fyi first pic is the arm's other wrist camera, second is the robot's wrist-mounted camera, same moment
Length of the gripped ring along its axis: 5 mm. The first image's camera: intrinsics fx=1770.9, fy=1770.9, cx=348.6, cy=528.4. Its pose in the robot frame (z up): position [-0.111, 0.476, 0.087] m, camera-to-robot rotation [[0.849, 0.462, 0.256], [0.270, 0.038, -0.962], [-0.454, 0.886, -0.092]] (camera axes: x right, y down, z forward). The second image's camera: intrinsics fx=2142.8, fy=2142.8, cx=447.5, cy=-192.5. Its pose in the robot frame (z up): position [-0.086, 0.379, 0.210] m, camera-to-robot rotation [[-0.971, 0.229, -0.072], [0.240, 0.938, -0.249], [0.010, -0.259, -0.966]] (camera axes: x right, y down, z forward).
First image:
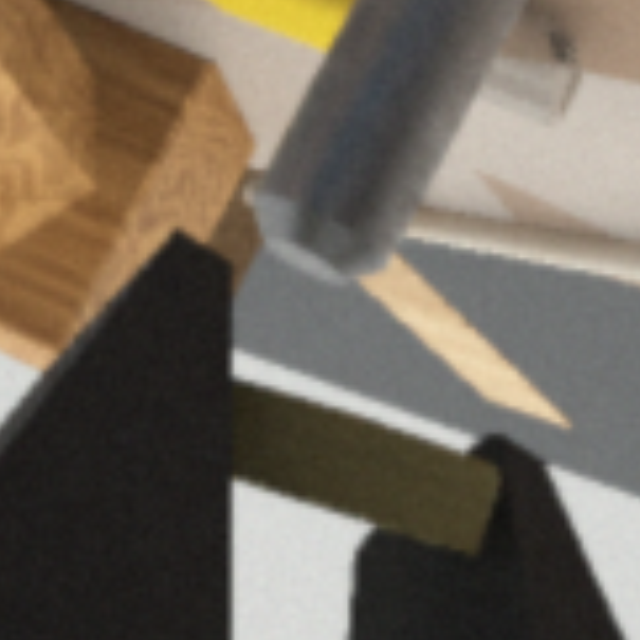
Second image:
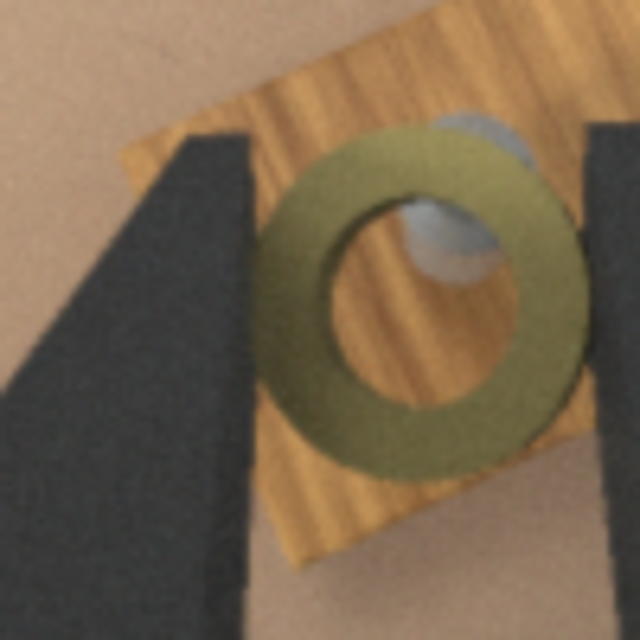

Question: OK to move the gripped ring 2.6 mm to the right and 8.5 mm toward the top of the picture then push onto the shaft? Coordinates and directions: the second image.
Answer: Not yet. Tilt the gripped ring's tail end 11° to the right, pivoting on its leading end. Then make that move, and slide it straight on.
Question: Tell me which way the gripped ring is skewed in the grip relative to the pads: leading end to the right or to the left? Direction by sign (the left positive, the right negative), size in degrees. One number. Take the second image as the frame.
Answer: -11
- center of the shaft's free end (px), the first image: (304, 261)
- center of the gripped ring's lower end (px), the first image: (331, 418)
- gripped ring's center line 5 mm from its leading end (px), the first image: (305, 499)
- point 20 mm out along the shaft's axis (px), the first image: (157, 542)
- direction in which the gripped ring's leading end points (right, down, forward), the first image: [0.30, -0.95, 0.01]
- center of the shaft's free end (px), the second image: (468, 180)
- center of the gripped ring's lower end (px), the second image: (430, 303)
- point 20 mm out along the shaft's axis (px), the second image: (474, 148)
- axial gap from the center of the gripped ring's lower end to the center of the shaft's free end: 9.0 mm
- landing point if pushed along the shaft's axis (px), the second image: (430, 308)
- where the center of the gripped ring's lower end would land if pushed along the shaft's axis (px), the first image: (400, 285)
